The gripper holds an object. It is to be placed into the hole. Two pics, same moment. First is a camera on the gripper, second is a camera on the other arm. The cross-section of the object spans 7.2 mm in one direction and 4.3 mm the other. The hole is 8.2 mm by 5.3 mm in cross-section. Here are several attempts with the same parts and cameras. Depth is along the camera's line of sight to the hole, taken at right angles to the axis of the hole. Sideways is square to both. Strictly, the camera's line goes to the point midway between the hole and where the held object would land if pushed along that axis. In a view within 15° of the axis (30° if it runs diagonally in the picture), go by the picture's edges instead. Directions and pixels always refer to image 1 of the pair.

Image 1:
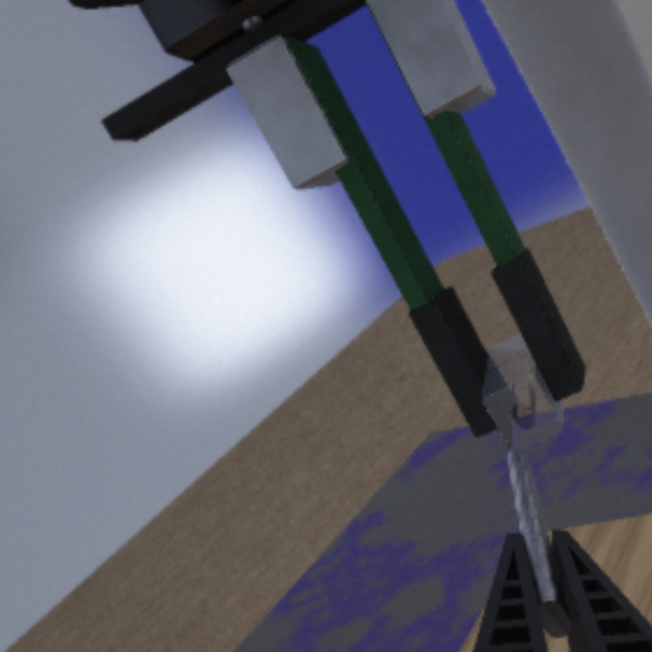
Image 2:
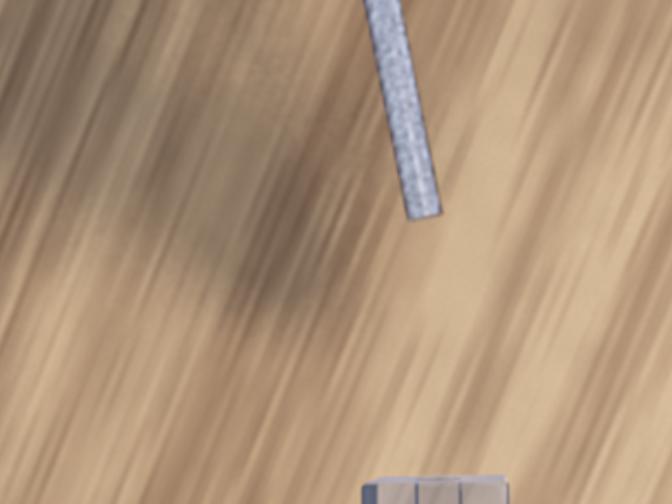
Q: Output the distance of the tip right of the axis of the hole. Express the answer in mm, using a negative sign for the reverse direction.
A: -0.9
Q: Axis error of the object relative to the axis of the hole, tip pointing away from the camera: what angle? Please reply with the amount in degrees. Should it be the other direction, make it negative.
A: 11
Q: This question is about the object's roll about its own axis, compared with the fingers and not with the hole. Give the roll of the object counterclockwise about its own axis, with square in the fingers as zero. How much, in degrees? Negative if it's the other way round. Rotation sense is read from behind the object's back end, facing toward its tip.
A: 29

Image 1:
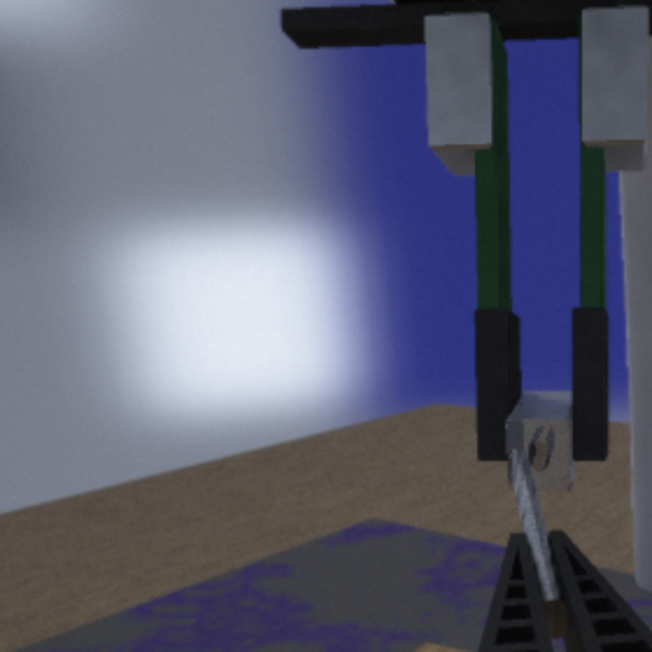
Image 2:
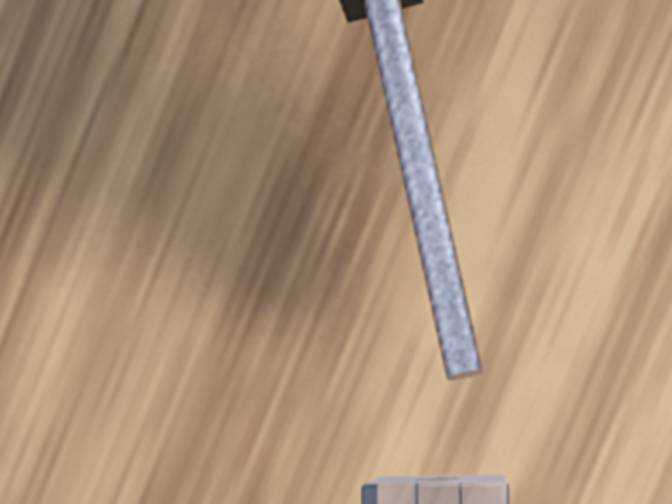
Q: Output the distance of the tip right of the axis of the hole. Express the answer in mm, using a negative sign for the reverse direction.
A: -3.9
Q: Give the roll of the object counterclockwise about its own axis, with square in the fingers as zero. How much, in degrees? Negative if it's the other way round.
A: 0

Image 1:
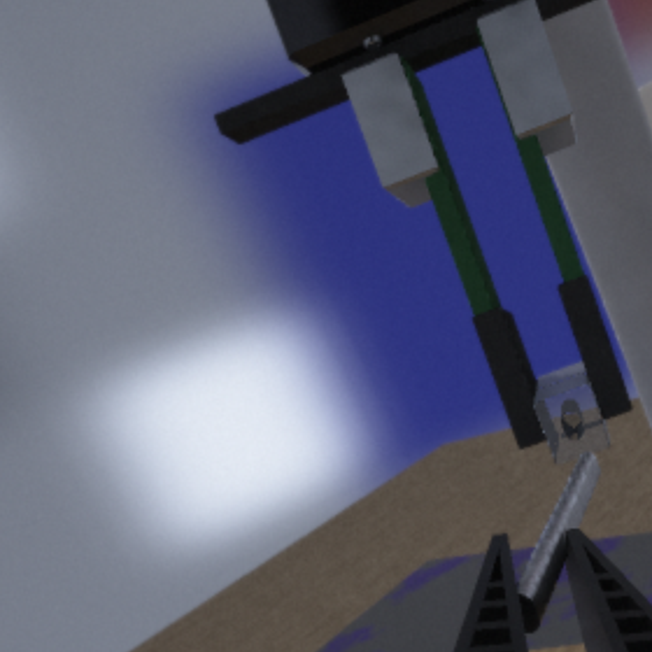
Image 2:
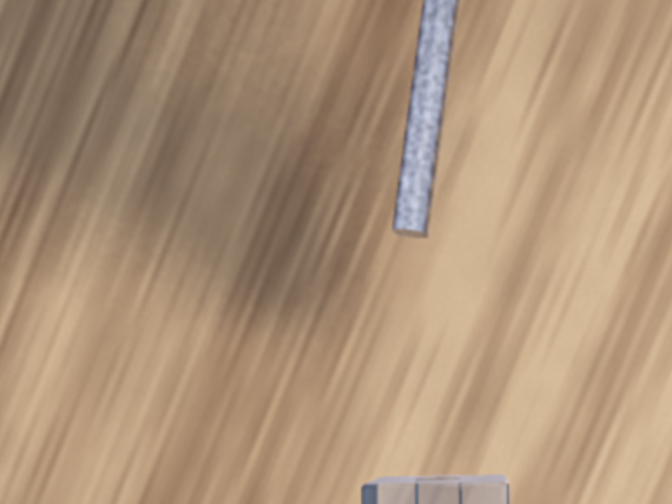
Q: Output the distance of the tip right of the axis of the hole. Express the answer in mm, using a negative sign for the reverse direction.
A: 3.9
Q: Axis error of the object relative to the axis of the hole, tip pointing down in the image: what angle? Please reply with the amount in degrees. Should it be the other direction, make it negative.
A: -1
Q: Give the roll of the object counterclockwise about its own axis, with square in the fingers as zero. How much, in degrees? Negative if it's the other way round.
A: 19

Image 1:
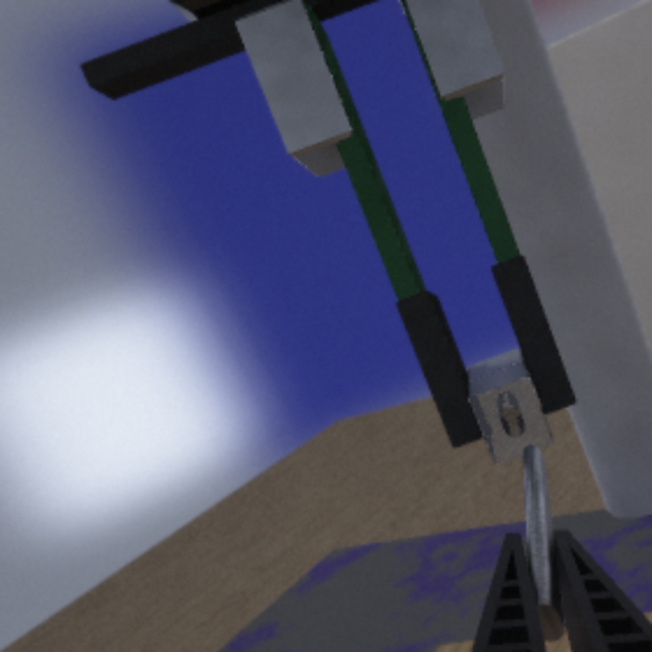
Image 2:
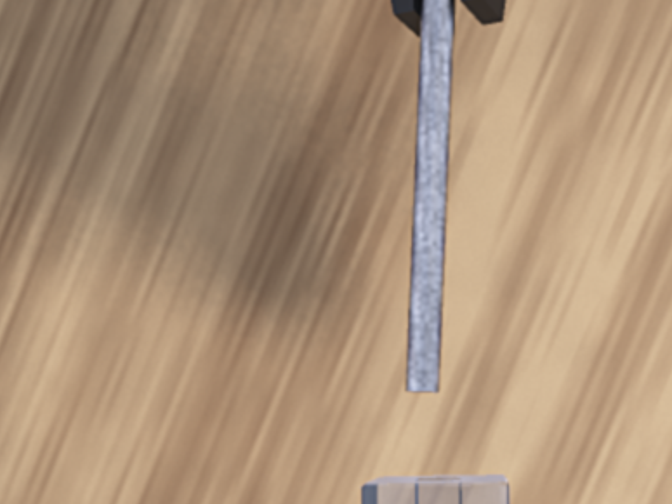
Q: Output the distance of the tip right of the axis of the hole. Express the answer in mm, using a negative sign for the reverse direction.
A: 2.9
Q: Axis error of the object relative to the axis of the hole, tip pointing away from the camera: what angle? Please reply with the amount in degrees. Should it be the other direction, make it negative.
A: 0
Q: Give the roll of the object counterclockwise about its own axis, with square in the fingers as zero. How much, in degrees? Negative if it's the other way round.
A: 22

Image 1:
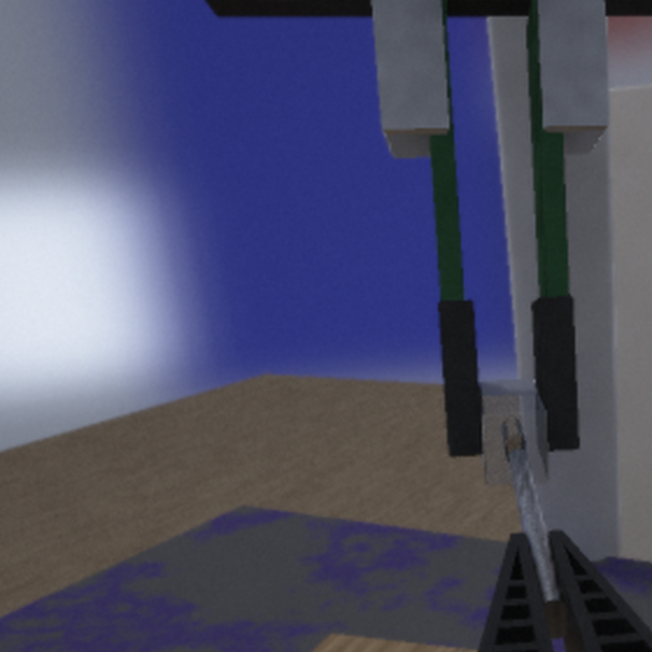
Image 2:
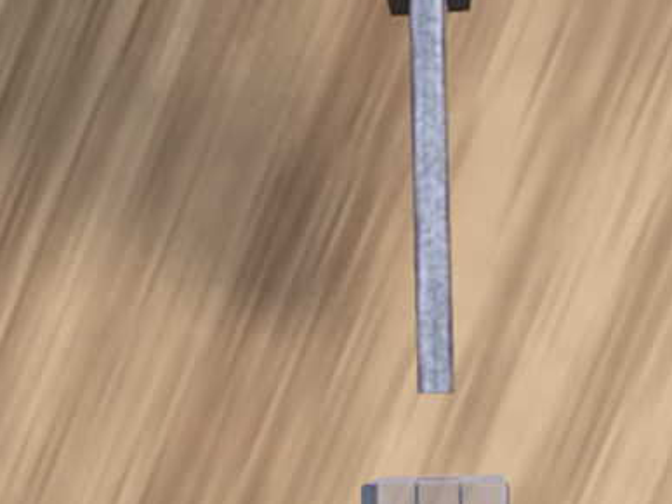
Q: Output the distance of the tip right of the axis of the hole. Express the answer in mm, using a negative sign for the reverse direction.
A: 0.0
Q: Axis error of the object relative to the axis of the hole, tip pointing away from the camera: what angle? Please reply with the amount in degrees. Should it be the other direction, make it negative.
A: 0
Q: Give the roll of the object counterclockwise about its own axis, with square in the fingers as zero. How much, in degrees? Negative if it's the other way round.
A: 0
